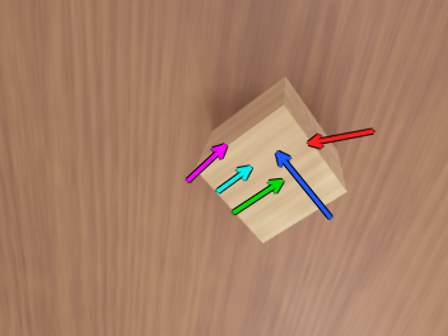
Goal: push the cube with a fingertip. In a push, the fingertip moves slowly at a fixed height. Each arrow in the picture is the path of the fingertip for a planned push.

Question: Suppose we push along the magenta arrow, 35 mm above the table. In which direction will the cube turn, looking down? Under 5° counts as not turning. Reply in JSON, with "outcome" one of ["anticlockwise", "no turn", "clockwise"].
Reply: {"outcome": "clockwise"}
